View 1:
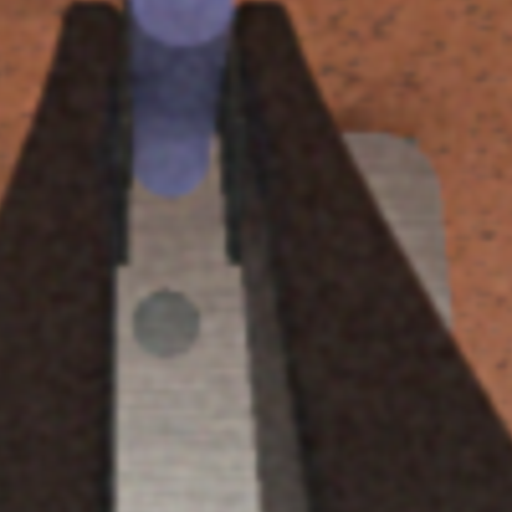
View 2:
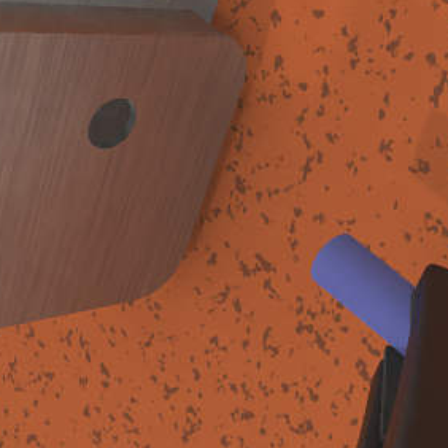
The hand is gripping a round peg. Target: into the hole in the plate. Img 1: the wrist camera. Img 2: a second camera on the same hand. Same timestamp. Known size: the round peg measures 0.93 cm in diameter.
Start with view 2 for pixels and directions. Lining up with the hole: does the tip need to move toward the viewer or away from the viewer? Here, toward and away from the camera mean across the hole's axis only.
toward

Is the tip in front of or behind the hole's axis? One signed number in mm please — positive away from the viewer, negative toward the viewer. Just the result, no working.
9

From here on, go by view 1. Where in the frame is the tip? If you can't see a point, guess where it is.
x=170, y=158

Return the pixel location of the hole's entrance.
x=166, y=324

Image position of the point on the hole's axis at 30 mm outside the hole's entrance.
x=171, y=276

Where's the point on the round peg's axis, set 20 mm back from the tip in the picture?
x=174, y=105

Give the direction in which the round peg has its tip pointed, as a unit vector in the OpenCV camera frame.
[0.00, 0.35, 0.94]

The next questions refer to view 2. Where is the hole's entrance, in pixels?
x=112, y=123

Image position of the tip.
x=332, y=258

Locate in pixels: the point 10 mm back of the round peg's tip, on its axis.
x=376, y=294

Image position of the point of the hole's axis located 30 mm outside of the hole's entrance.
x=228, y=221

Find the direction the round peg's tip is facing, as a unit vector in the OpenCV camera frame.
[-0.71, -0.58, 0.40]

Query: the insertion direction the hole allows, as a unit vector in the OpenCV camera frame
[-0.71, -0.58, 0.40]

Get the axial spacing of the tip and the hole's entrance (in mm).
43

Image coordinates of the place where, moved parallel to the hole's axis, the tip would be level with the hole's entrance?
x=164, y=120

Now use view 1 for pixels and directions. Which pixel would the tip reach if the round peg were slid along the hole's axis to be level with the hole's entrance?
x=163, y=246

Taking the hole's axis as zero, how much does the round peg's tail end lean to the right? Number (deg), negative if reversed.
0
